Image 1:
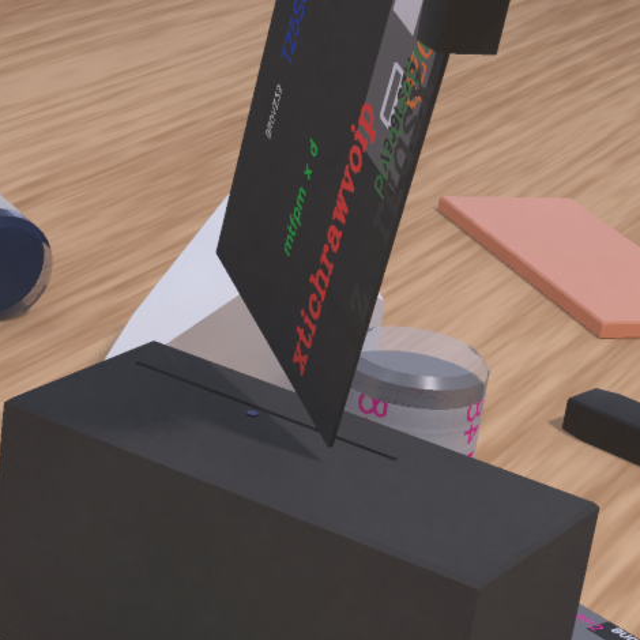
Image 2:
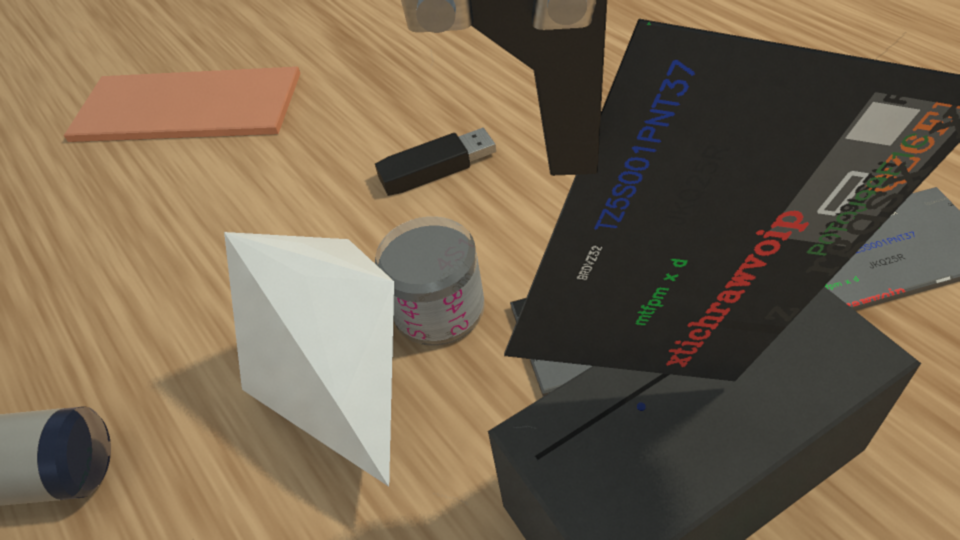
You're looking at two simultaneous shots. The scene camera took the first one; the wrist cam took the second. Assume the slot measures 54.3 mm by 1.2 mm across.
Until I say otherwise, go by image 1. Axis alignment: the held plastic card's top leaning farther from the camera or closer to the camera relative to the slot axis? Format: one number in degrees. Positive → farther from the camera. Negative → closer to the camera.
-15.6
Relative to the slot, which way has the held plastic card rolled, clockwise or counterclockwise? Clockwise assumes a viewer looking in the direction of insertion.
clockwise
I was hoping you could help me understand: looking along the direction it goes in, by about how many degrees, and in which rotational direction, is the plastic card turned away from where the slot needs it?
32.9° clockwise
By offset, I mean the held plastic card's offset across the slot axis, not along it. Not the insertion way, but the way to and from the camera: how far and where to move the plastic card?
2.9 mm closer to the camera
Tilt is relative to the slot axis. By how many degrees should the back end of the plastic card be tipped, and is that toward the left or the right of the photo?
5.4°, toward the left.
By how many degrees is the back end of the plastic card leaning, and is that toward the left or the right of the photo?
5.4°, toward the right.
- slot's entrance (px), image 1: [262, 409]
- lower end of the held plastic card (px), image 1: [271, 346]
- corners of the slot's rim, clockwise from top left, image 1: [139, 365], [143, 363], [392, 456], [389, 458]
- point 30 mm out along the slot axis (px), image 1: [286, 246]
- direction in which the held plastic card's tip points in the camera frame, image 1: [-0.22, 0.73, 0.64]
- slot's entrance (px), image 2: [631, 396]
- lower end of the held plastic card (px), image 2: [621, 367]
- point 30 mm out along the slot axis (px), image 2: [639, 322]
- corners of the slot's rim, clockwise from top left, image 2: [538, 453], [714, 340], [717, 343], [541, 457]
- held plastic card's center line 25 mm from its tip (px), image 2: [662, 306]
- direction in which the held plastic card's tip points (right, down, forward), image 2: [-0.18, 0.59, 0.78]
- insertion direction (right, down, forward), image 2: [0.10, 0.63, 0.77]
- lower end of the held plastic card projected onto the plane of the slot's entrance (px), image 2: [619, 392]
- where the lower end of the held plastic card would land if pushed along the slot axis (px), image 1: [263, 403]
